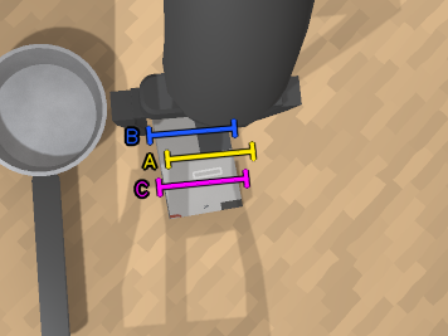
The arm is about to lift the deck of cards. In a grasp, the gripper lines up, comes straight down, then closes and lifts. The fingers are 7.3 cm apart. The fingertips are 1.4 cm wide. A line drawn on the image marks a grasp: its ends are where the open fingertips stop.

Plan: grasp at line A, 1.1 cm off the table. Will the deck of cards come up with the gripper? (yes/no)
no
